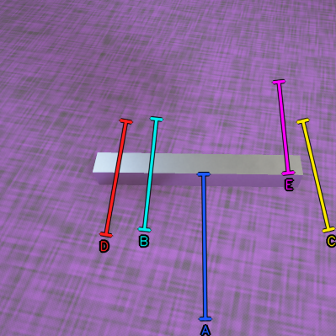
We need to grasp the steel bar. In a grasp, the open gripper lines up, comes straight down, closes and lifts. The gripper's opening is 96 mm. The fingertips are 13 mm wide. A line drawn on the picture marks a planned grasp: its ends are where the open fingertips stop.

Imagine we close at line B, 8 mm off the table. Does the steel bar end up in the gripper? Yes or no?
Yes
